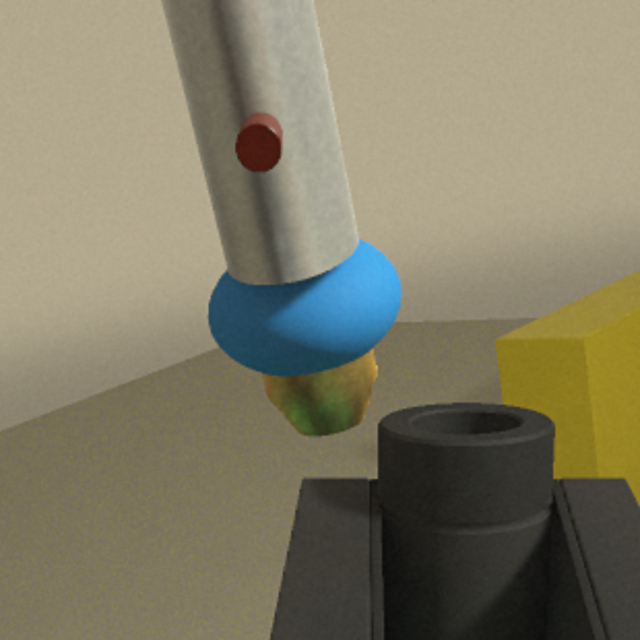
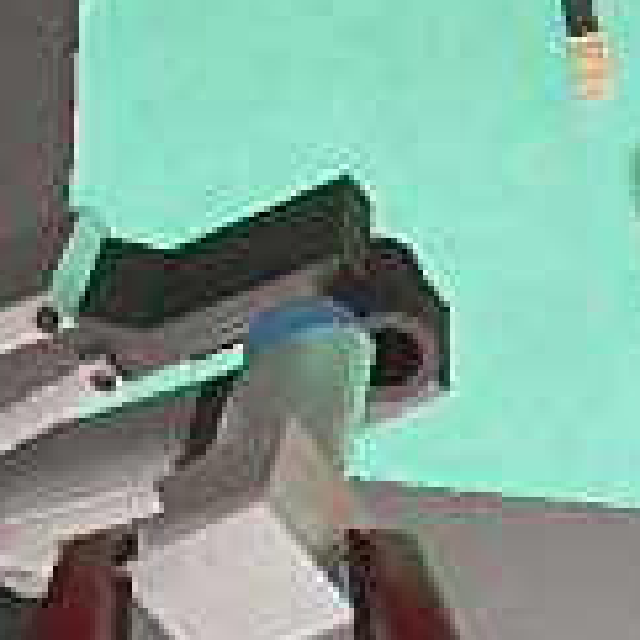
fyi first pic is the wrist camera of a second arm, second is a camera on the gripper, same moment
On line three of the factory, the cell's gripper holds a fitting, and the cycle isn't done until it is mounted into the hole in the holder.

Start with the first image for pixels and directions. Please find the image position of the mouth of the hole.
(465, 420)

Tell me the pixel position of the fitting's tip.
(330, 422)

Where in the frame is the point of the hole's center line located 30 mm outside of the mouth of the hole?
(470, 95)

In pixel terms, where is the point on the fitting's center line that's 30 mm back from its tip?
(258, 95)

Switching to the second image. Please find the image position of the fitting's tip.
(319, 314)

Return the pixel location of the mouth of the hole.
(386, 359)

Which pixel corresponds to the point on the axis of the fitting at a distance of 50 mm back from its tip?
(256, 524)

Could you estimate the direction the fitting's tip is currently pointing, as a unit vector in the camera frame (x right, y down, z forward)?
[0.25, -0.39, 0.89]

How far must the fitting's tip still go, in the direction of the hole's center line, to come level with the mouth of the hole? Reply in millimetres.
0.9 mm

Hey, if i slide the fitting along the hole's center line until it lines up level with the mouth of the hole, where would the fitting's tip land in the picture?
(318, 311)

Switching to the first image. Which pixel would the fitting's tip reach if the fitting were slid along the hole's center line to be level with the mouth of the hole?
(330, 431)

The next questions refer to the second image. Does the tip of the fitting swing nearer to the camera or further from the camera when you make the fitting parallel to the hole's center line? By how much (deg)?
Nearer, 6°

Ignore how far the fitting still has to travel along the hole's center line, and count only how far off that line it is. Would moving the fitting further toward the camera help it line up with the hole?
No

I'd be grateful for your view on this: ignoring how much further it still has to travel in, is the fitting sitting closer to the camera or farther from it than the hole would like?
closer

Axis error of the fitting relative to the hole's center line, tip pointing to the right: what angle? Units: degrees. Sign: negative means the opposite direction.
11

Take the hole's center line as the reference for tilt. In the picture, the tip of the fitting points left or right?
right

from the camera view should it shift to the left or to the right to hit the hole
to the right

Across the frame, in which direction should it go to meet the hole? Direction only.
right

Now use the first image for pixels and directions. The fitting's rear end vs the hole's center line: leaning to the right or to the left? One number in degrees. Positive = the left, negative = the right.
10

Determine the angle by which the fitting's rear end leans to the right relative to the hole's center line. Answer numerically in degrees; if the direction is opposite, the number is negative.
-10
